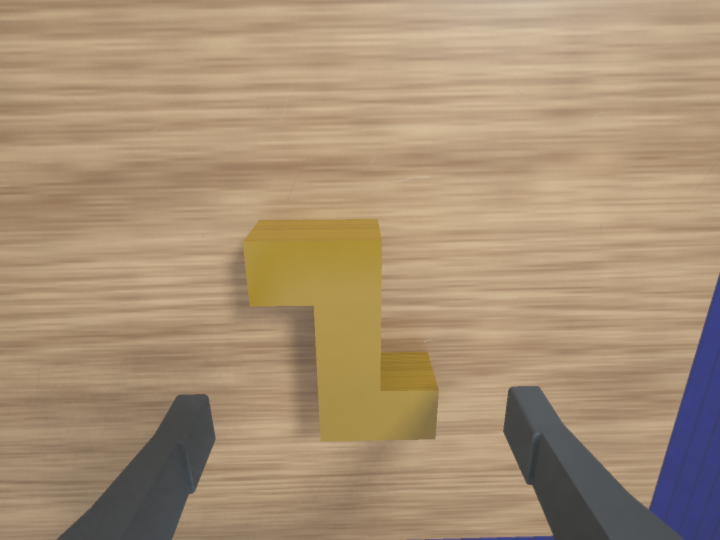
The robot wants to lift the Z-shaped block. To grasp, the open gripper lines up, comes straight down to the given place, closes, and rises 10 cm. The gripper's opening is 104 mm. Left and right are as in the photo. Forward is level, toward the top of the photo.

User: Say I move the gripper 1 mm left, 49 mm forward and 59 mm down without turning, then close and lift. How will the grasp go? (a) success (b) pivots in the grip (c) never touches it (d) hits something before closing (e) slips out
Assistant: a

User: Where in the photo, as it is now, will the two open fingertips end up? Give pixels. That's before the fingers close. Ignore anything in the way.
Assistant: [237, 236] and [474, 231]

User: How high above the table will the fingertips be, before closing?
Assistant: 15 mm

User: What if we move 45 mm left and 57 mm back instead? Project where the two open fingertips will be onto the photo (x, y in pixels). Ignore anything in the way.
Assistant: [118, 534] and [377, 527]
